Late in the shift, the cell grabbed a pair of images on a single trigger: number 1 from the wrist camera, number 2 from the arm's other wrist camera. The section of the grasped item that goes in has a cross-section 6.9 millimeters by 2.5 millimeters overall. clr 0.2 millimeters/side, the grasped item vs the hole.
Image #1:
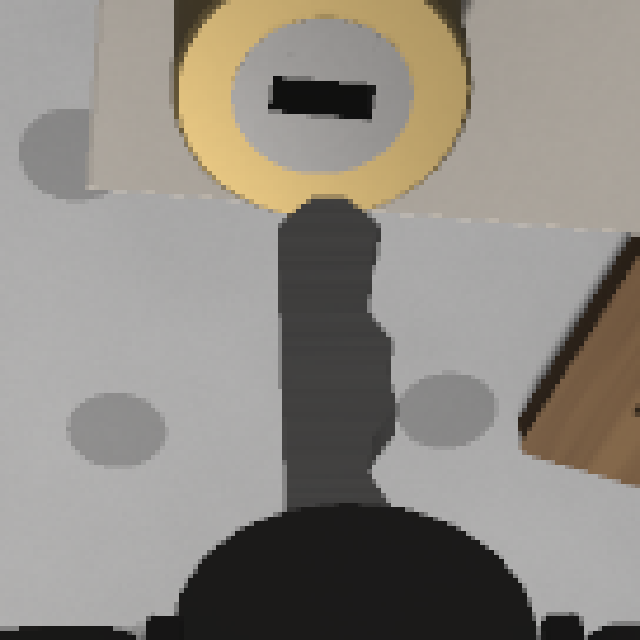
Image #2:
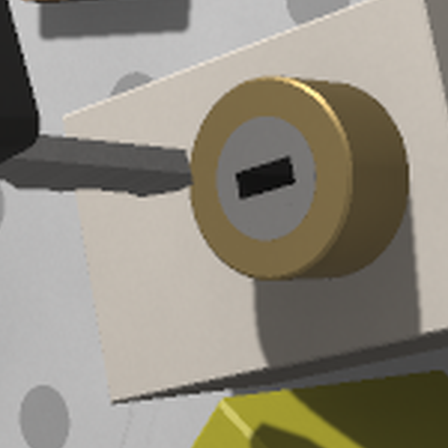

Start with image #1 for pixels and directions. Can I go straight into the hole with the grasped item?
Not yet. Tilt the grasped item's tail end 2° to the near side, pivoting on its tip. Twist it 6° clockwise, as seen from its tail end. Then slide it straight in.
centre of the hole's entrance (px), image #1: (322, 97)
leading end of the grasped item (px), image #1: (328, 210)
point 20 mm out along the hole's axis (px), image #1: (332, 272)
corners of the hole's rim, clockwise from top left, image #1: (272, 75), (377, 84), (371, 119), (268, 111)
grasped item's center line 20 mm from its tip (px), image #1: (340, 421)
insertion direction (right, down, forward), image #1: [-0.02, -0.69, 0.73]
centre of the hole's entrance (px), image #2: (265, 178)
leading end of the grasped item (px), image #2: (183, 175)
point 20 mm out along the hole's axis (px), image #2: (138, 174)
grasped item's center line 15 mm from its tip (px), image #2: (76, 166)
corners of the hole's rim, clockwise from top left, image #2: (235, 173), (290, 155), (295, 183), (240, 200)
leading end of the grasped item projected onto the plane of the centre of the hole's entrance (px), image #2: (265, 178)
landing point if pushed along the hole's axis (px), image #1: (321, 97)
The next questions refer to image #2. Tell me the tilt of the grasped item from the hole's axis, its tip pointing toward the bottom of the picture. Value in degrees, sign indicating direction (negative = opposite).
2
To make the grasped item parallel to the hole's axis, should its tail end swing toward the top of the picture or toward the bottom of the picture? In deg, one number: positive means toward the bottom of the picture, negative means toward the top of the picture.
2
